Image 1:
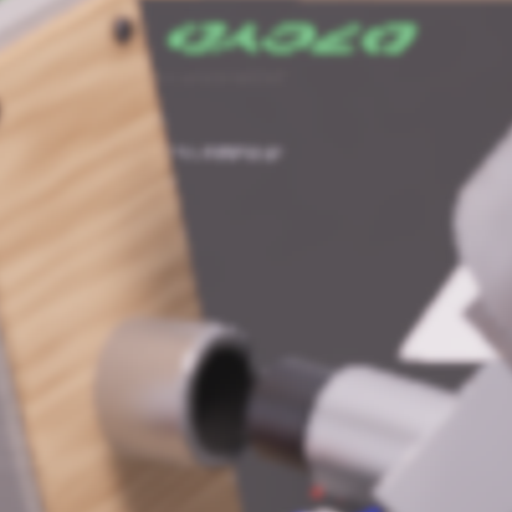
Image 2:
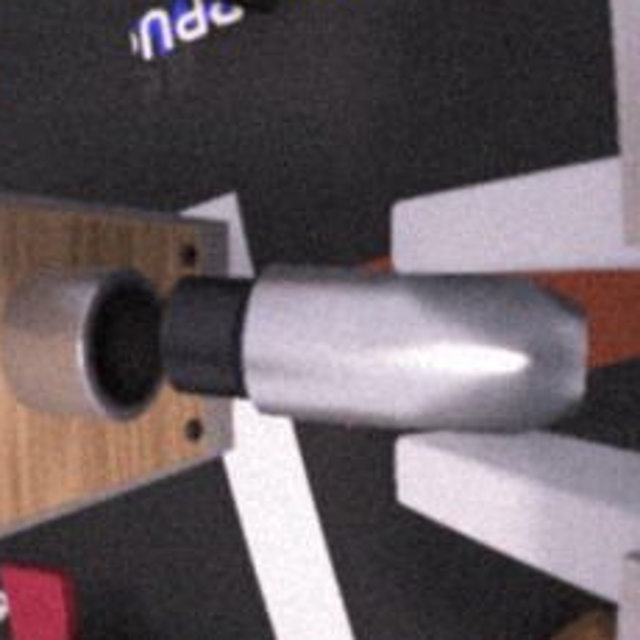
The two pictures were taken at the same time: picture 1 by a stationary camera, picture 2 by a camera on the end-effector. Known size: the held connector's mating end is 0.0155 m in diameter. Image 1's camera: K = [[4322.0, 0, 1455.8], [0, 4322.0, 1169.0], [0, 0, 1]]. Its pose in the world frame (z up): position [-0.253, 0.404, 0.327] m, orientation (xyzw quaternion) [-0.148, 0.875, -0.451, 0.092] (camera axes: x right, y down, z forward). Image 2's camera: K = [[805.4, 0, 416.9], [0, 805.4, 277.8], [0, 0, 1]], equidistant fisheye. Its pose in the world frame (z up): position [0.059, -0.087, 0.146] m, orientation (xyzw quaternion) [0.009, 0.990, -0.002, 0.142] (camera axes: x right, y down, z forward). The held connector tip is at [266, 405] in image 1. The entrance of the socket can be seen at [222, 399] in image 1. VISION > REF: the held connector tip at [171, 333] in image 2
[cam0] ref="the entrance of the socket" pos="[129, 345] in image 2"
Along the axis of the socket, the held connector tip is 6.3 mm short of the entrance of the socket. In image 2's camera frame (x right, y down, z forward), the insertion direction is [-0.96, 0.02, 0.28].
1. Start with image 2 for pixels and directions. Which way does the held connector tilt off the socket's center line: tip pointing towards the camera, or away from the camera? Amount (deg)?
towards, 7.3°
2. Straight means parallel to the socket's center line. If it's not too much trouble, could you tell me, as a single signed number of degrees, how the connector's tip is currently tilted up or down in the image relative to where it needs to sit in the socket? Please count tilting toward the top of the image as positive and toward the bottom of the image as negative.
+3.0°
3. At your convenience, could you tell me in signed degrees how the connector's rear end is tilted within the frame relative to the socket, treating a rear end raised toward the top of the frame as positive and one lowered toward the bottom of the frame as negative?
-3.0°
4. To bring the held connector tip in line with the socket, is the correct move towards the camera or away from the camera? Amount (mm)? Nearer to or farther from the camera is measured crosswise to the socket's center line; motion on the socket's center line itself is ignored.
towards, 0.8 mm
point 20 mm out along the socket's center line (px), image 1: [340, 416]
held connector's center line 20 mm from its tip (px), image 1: [381, 441]
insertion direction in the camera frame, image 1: [-0.94, -0.18, 0.29]
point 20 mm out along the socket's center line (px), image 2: [260, 348]
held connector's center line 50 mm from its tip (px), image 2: [564, 358]
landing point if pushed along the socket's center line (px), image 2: [133, 332]
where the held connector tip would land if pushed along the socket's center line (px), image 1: [229, 400]
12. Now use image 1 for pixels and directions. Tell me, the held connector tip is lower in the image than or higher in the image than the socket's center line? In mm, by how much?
0.0 mm
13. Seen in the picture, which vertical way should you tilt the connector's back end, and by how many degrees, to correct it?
Up, 7.9°
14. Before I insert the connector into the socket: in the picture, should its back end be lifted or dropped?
Lifted
